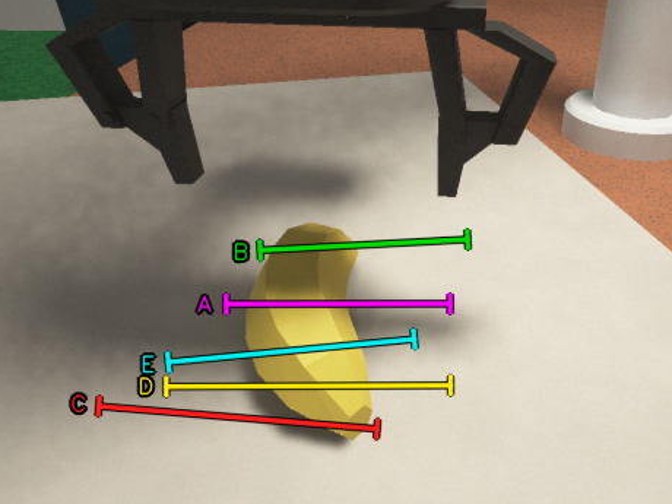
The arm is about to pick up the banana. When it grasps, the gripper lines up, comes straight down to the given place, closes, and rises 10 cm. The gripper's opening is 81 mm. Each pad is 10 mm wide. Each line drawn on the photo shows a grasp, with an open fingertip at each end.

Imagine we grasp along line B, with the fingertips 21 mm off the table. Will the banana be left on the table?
Yes
